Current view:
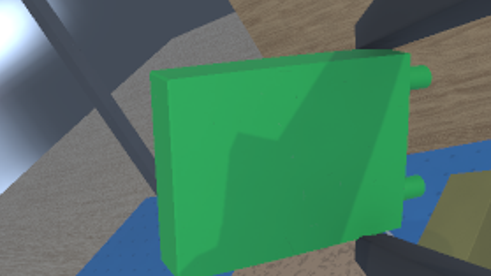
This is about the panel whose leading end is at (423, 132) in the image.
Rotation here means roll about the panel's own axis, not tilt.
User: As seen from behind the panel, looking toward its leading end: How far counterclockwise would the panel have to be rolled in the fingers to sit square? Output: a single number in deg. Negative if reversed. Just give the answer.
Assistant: 14.5

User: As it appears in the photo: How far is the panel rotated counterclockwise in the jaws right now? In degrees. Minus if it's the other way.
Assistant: -14.5
